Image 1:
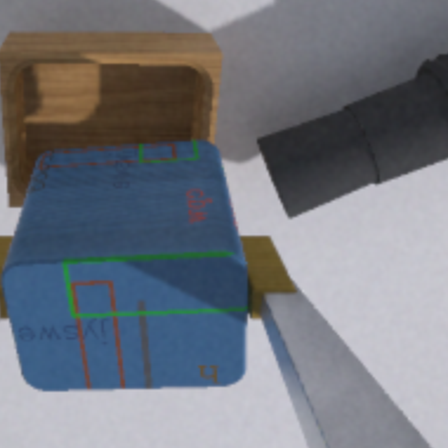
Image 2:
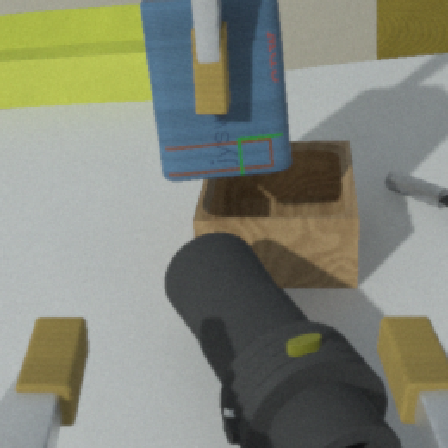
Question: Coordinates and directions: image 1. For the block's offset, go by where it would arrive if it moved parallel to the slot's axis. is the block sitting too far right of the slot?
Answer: yes

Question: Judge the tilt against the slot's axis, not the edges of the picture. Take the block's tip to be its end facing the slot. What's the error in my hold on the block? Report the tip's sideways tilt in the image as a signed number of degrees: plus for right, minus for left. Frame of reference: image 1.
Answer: 3°

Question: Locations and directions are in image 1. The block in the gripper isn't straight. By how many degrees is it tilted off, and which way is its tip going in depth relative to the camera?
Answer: 2°, tip toward the camera

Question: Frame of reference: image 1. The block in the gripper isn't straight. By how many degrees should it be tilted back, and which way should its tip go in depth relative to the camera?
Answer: 2°, tip away from the camera

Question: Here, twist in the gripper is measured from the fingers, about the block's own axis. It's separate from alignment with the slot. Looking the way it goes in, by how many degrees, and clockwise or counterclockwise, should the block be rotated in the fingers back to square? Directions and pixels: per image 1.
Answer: It should be rotated 6° clockwise back to square.

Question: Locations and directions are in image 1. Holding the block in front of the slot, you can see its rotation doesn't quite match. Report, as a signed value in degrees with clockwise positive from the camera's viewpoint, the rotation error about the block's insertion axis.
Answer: -6 degrees

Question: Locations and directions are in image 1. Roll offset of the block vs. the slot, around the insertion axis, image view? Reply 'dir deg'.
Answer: ccw 6

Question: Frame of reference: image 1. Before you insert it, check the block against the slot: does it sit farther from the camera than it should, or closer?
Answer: Farther

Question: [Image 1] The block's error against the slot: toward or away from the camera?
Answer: Away
